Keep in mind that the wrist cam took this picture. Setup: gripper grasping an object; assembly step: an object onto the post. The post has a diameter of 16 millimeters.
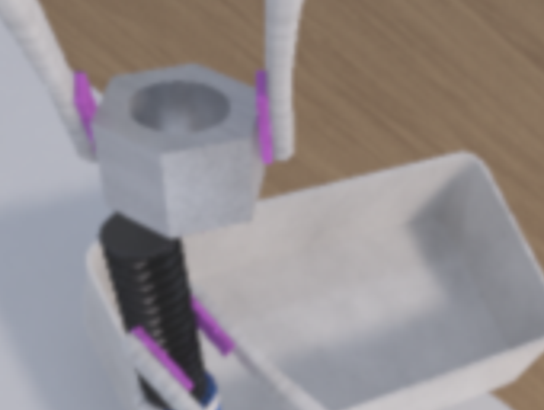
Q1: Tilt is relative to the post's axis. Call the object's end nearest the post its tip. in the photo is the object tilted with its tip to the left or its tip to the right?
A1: left
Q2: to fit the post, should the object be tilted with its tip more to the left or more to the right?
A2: right
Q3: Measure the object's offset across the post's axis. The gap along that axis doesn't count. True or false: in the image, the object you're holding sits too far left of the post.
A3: False
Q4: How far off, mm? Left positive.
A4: -10.1 mm
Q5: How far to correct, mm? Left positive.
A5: 10.1 mm
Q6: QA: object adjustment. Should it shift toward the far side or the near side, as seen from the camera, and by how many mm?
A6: Far side, 4.6 mm
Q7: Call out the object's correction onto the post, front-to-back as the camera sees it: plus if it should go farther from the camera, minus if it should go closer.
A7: +4.6 mm
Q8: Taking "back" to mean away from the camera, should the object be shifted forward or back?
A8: back
